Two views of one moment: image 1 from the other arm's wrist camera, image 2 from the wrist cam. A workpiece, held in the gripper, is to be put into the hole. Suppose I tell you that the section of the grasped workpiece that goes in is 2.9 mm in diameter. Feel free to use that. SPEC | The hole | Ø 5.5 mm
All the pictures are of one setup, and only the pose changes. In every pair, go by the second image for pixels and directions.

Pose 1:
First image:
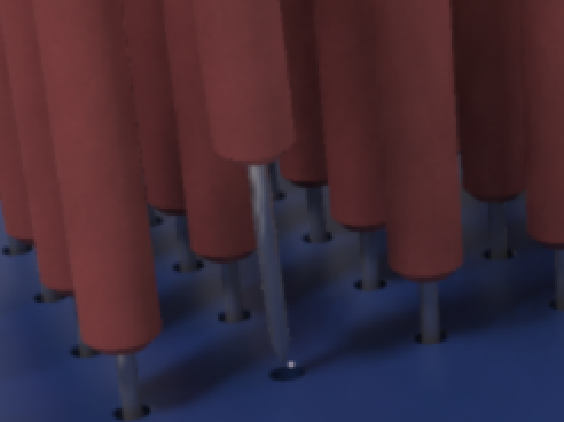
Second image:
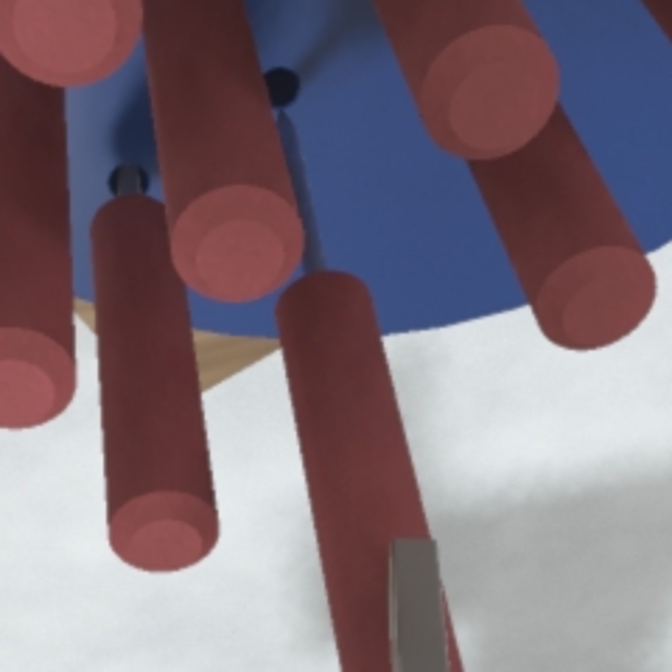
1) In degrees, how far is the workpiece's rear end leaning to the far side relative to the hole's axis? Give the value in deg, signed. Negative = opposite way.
8

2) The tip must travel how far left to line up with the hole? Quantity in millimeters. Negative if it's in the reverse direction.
-0.5

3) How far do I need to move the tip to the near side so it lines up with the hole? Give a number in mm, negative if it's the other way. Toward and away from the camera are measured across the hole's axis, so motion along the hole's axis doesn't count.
1.8

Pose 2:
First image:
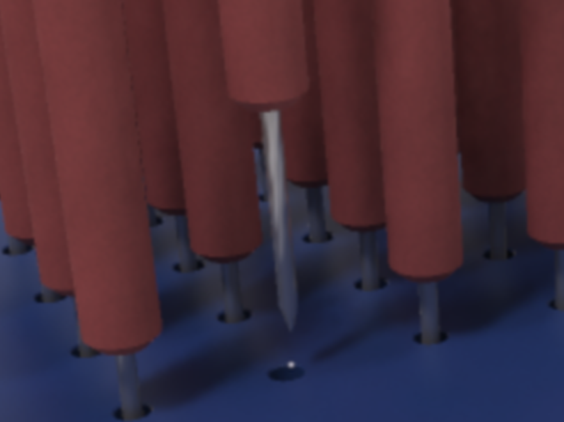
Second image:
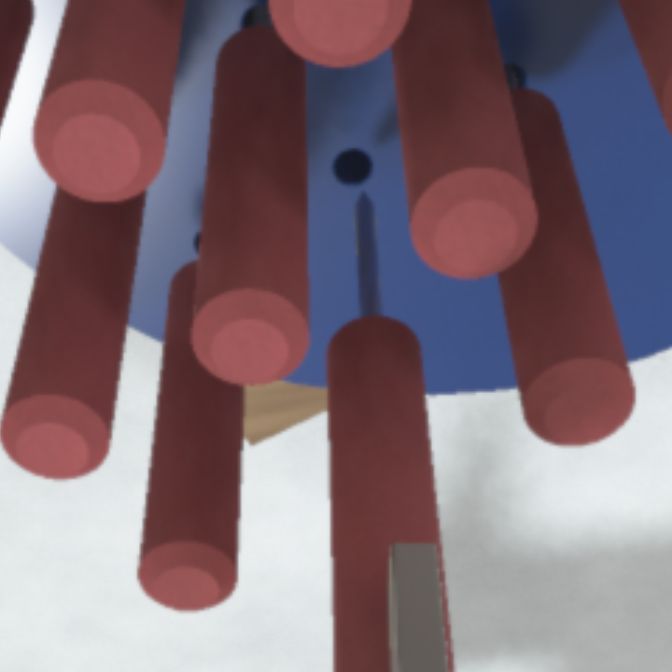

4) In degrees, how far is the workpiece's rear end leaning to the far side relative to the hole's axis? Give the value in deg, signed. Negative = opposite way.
0

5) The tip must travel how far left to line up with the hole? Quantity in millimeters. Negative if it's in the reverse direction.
1.2

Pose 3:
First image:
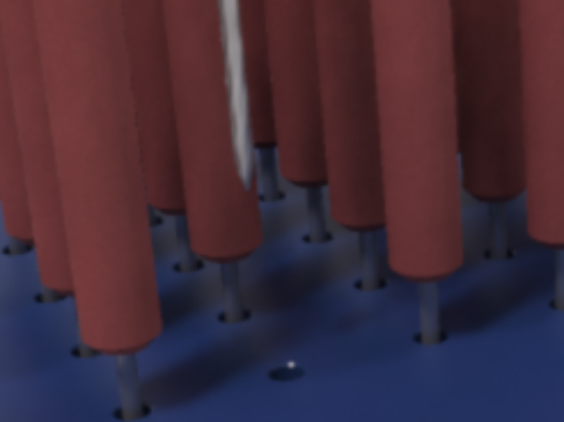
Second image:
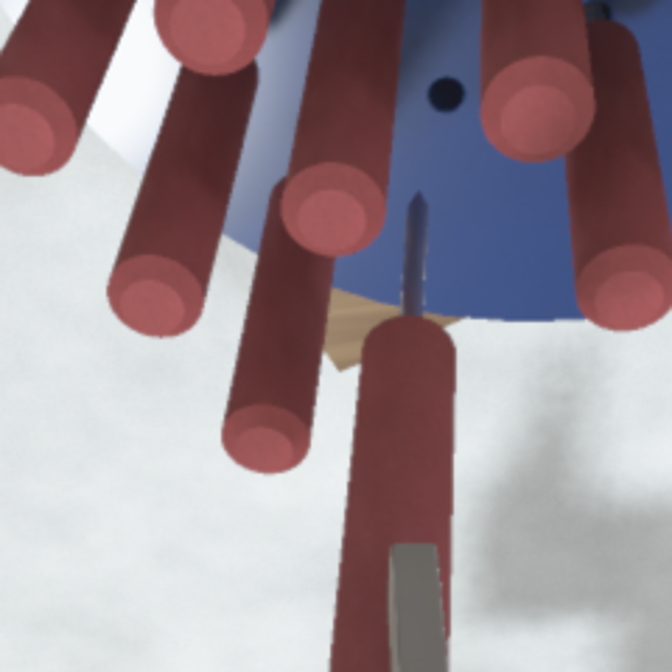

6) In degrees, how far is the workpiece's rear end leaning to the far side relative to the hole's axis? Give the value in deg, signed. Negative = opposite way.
0

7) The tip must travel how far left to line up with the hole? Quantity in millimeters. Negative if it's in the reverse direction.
-3.2

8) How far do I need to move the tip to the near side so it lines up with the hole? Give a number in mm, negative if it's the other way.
-0.2

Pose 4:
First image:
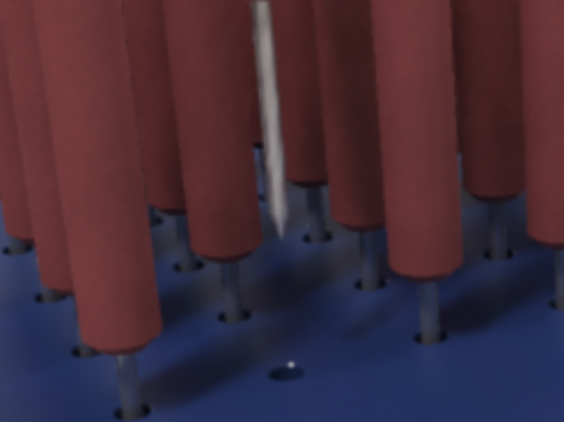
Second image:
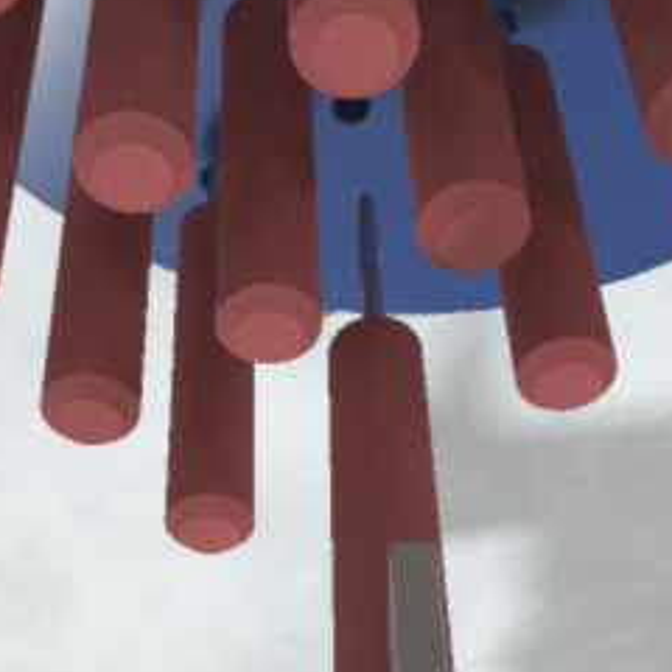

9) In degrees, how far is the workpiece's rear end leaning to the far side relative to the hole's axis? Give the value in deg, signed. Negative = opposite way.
-7

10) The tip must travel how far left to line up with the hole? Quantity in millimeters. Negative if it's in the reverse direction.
1.1

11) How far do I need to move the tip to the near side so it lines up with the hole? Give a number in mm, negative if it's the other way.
-0.9
